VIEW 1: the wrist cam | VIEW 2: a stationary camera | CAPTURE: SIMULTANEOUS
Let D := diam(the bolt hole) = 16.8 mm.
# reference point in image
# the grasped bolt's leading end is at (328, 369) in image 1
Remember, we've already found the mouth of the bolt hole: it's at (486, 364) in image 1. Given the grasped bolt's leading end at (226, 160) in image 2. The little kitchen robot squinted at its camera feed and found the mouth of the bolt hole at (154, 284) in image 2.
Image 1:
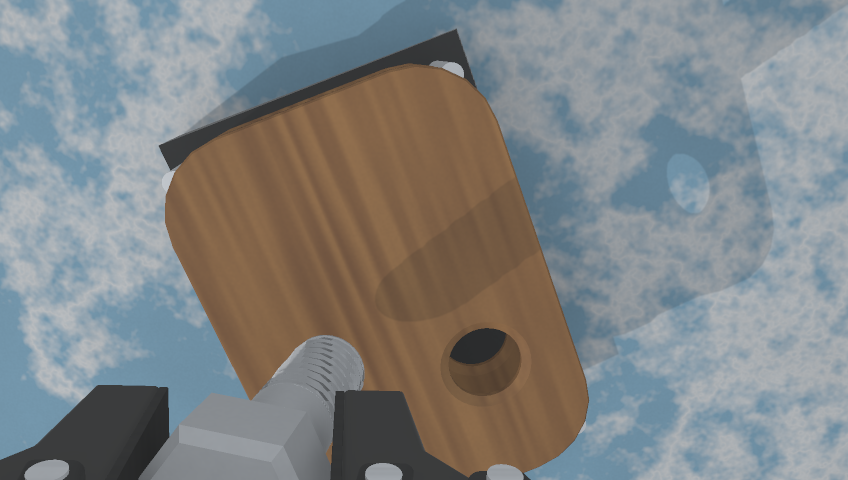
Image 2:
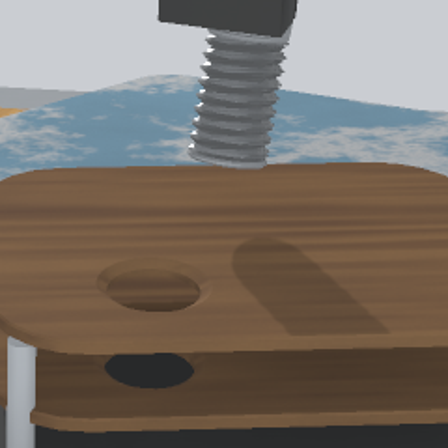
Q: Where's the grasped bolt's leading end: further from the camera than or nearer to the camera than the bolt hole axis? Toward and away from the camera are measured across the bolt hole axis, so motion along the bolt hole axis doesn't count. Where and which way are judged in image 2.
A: further
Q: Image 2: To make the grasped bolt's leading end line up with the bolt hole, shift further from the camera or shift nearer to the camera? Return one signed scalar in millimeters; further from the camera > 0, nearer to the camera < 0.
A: -33
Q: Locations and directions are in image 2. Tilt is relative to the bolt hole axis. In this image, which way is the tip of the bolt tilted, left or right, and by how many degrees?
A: Left, 5 degrees
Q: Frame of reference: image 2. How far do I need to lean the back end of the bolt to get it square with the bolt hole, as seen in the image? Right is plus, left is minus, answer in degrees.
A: -5°
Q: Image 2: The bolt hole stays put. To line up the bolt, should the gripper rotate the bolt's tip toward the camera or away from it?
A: Rotate the tip 13° away from the camera.
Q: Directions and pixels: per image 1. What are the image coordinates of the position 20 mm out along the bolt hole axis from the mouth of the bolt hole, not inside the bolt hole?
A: (504, 409)
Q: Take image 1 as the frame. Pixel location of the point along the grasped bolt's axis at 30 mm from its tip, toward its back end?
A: (277, 442)
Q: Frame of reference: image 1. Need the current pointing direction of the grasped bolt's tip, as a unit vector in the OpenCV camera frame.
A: [0.15, -0.20, 0.97]
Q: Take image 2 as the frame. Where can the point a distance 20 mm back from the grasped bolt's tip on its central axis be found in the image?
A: (244, 54)
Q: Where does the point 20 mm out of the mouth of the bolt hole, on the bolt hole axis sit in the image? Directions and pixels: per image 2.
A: (160, 181)
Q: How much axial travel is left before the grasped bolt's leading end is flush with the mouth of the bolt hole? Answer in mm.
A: 10 mm
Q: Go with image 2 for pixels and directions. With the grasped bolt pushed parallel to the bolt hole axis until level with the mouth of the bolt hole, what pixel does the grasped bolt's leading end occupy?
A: (222, 208)
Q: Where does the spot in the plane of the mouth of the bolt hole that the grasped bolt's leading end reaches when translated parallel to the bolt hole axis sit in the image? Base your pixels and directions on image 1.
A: (330, 349)
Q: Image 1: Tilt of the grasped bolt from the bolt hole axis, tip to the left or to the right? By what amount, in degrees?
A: right, 13°
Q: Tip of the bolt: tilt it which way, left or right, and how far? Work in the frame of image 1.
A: 13° to the left
